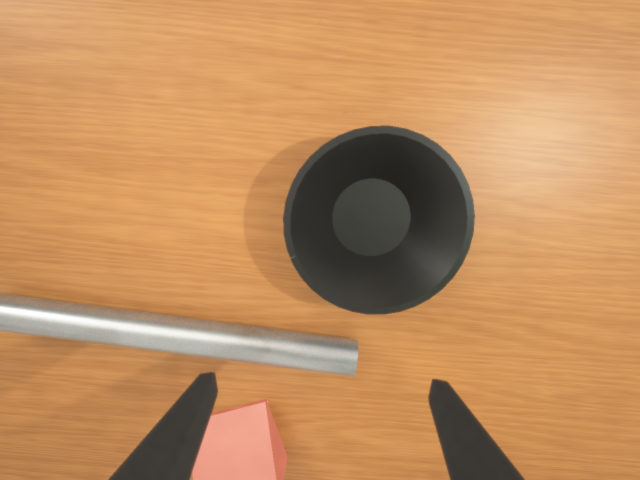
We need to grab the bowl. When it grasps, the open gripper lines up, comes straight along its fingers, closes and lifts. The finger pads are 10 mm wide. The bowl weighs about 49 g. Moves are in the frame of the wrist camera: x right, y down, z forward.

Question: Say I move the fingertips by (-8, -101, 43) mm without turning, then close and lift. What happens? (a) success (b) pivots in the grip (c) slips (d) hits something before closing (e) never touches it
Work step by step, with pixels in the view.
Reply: Open fingertips: (228, 115) and (381, 118)
Their height above the table: 34 mm
Way in: clear.
Between the pads: nothing. They close 3 mm short of it.
Answer: e

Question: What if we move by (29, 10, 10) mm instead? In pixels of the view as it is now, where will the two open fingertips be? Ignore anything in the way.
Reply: (309, 399) and (506, 405)

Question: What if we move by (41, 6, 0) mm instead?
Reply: (344, 400) and (559, 407)

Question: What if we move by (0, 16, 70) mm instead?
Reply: (256, 356) and (386, 360)

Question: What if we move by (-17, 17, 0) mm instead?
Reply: (163, 436) and (376, 443)

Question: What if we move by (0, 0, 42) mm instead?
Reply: (245, 341) and (398, 346)

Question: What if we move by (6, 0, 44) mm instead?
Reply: (259, 340) and (411, 345)
